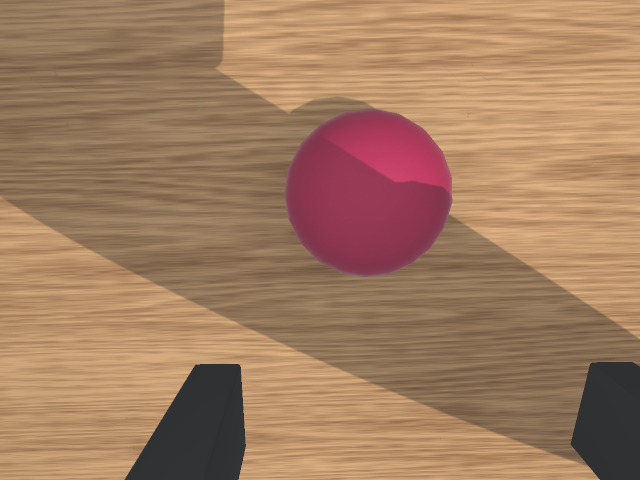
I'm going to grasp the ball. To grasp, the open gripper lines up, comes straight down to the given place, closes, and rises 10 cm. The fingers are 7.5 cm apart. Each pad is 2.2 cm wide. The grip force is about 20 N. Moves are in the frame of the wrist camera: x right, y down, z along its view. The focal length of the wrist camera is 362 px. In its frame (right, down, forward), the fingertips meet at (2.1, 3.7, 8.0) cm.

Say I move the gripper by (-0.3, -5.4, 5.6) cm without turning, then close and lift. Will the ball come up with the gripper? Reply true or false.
true

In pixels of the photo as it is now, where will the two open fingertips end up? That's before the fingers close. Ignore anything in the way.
(267, 193) and (466, 193)

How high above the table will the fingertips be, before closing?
4.0 cm

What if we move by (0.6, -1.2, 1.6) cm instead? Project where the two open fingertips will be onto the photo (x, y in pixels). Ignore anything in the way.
(280, 334) and (561, 333)

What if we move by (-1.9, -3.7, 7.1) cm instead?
(234, 238) and (413, 239)
